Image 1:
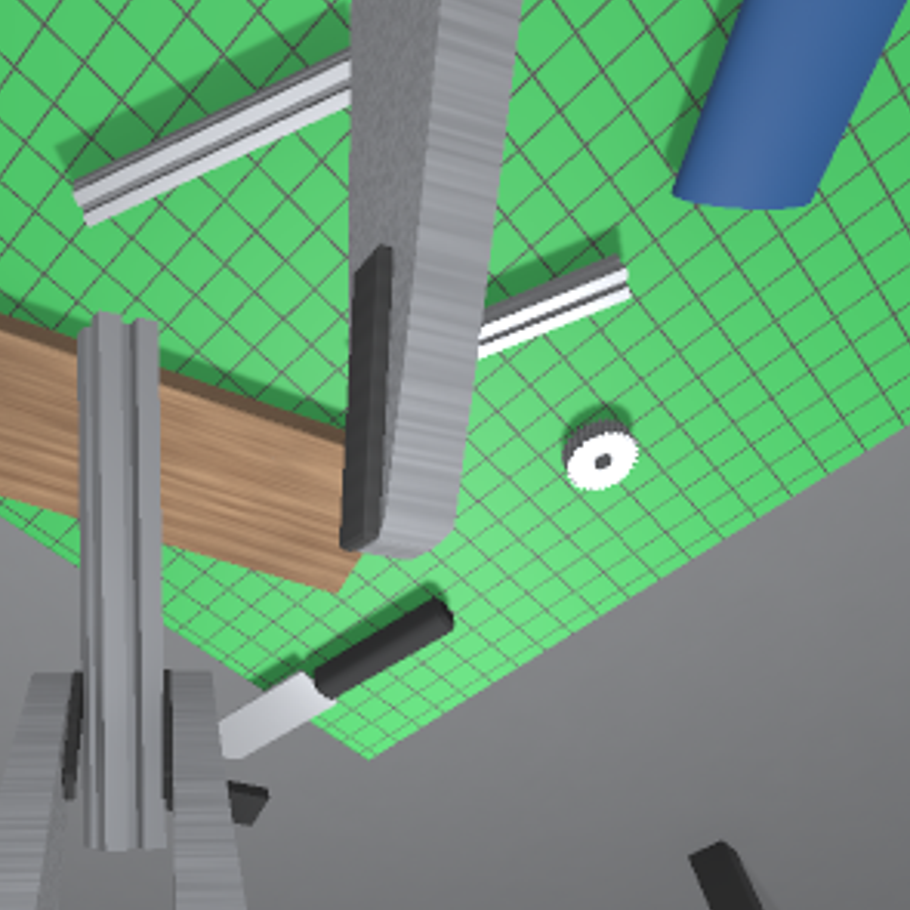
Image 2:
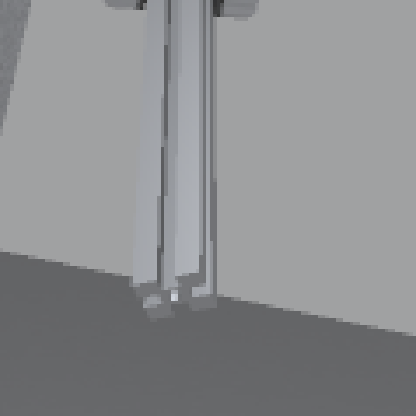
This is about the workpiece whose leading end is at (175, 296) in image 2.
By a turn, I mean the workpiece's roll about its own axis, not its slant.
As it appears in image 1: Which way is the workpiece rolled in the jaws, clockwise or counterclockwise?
Clockwise
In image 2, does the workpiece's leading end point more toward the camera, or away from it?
Toward
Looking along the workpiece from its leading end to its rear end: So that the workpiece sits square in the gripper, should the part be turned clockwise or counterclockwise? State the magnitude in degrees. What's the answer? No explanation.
Clockwise, 25°
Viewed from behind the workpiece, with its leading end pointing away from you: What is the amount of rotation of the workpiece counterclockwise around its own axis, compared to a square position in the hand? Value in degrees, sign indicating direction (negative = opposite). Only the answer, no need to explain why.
-25
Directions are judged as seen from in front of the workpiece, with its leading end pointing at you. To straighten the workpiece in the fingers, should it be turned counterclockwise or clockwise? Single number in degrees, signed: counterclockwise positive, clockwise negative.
-25
